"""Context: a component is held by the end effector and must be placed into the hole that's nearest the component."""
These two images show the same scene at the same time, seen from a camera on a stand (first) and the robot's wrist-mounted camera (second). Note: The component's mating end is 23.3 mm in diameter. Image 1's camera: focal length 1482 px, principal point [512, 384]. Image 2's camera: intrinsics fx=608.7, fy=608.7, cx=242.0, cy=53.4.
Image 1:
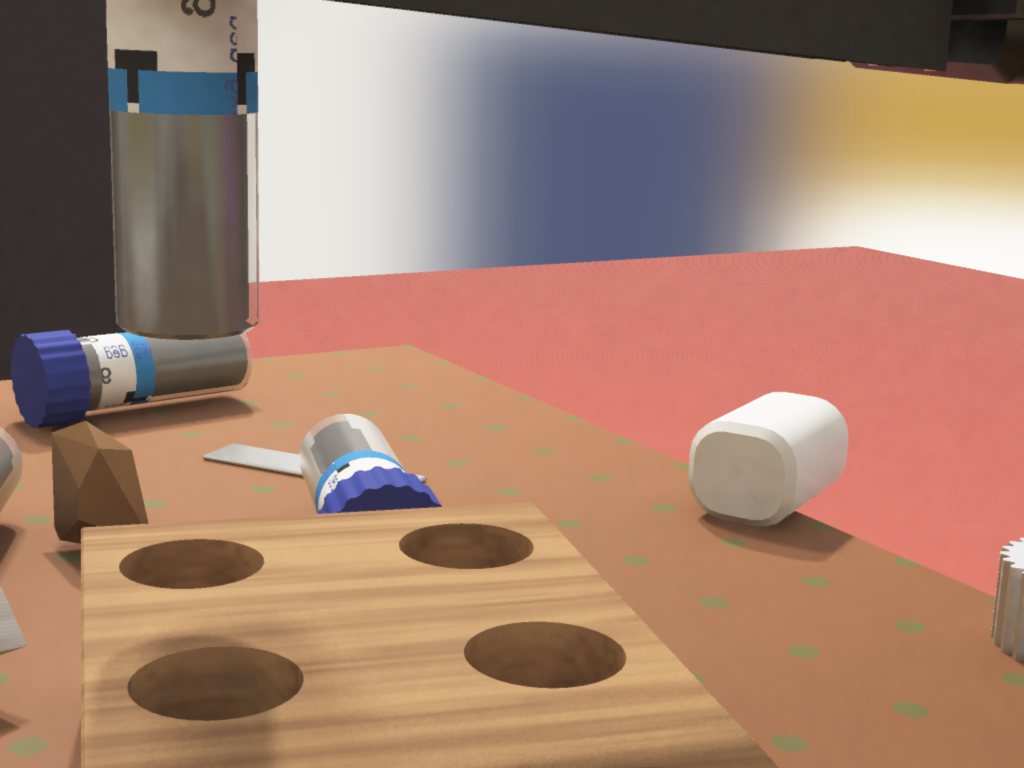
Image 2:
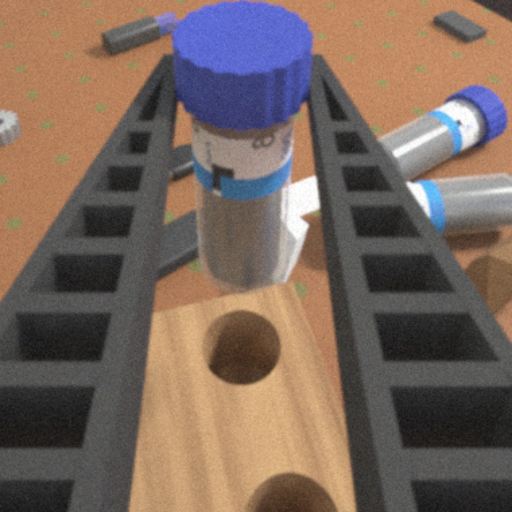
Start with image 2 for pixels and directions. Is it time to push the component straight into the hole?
Yes. It's lined up and straight, so guide it straight in.
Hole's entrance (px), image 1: [192, 562]
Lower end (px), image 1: [188, 326]
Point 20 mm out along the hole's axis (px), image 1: [190, 451]
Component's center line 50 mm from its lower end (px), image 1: [182, 16]
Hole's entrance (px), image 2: [241, 345]
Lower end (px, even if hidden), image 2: [242, 259]
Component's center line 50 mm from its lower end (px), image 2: [242, 116]
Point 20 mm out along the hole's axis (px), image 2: [241, 306]
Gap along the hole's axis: 41.4 mm
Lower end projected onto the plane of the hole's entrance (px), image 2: [242, 346]
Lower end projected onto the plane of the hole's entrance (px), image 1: [193, 562]
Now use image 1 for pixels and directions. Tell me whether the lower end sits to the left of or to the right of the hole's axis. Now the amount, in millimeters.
Right, 0.2 mm
